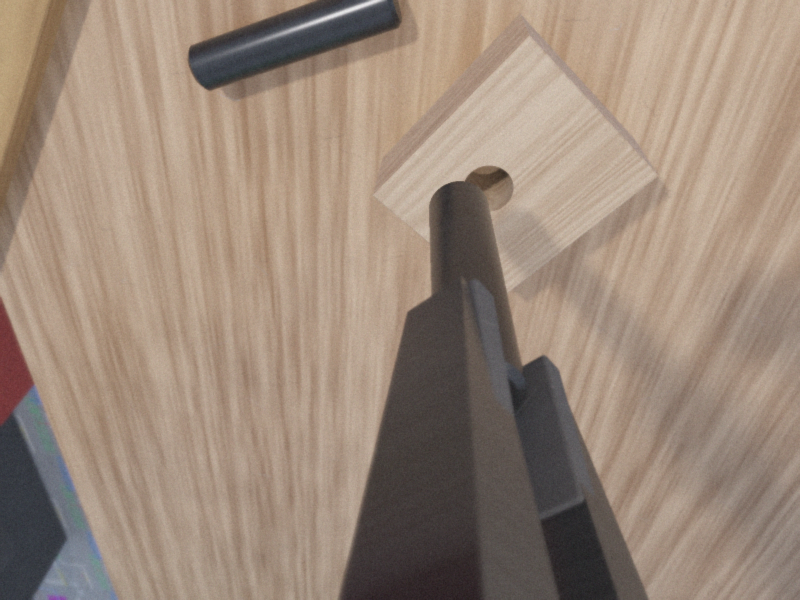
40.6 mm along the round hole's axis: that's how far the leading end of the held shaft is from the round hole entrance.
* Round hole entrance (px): (488, 189)
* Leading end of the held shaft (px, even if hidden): (458, 206)
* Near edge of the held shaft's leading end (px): (456, 184)
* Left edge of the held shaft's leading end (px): (434, 208)
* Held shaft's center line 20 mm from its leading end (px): (462, 242)
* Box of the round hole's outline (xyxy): [462, 165, 513, 211]
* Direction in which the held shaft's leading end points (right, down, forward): [0.03, -0.58, 0.82]
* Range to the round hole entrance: 20.9 cm
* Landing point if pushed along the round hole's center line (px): (458, 149)
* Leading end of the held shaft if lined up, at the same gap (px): (493, 251)
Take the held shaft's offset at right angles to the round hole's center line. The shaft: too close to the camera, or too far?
Too close
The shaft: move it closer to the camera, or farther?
Farther
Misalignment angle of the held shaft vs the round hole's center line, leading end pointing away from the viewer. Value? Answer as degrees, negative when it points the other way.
0
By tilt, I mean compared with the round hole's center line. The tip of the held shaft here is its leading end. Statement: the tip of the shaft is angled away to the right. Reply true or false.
false
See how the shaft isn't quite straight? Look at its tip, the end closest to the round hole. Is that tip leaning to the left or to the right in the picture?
Left
